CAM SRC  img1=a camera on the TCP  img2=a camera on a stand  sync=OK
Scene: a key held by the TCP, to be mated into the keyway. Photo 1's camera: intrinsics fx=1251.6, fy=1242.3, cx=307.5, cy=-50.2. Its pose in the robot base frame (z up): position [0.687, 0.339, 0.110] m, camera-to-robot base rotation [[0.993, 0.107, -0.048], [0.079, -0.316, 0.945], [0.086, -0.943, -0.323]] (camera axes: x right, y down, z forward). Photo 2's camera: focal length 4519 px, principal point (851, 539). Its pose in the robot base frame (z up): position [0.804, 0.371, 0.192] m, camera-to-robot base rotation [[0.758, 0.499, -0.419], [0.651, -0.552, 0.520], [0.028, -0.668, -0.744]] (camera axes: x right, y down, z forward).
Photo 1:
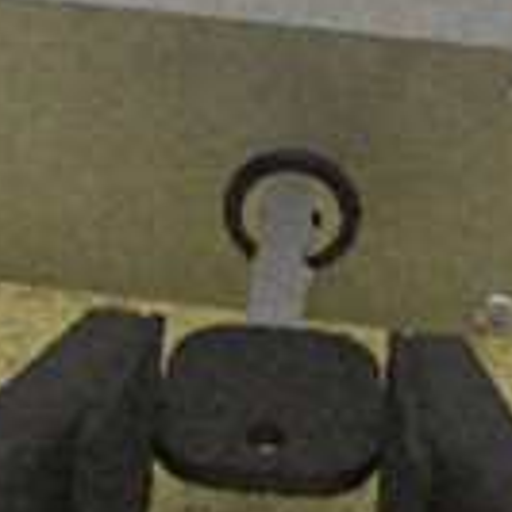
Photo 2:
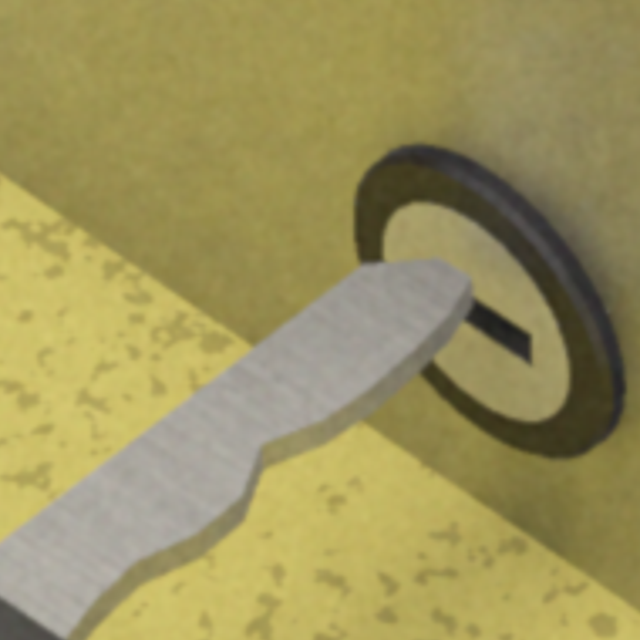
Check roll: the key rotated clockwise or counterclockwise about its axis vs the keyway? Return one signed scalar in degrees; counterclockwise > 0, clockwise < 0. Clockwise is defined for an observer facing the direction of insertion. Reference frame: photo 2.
2
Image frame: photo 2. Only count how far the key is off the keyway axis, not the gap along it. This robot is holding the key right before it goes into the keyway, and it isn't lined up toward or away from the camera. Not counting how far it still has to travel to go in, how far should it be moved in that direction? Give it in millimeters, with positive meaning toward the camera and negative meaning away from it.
-3.4 mm
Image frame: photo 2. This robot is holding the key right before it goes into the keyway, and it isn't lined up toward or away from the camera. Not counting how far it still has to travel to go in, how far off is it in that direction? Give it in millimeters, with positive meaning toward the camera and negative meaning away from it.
+3.4 mm
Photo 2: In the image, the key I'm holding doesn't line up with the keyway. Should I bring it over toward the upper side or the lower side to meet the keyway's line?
lower
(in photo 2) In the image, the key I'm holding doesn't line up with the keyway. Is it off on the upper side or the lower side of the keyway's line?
upper
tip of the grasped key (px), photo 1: (294, 197)
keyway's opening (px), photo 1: (291, 215)
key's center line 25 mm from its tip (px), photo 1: (282, 300)
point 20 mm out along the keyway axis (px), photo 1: (276, 298)
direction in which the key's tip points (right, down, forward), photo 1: [0.05, -0.30, 0.95]
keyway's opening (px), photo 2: (475, 312)
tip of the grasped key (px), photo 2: (456, 280)
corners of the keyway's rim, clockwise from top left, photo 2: (418, 258), (532, 333), (533, 367), (420, 292)
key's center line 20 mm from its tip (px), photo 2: (191, 486)
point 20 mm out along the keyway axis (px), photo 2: (208, 515)
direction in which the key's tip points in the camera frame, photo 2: [0.63, -0.56, 0.55]
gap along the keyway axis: 1.7 mm
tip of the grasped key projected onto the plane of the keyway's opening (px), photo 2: (477, 264)
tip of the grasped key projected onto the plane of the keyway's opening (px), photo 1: (295, 191)
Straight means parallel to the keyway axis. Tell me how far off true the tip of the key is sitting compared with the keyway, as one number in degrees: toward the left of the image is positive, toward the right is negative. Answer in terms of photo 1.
2°
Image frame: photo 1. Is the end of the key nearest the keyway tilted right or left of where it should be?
left
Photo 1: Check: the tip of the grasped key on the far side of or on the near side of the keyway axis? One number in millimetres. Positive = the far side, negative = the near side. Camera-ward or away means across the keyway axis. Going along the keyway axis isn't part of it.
-3.9
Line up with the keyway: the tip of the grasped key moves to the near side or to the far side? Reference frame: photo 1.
far side
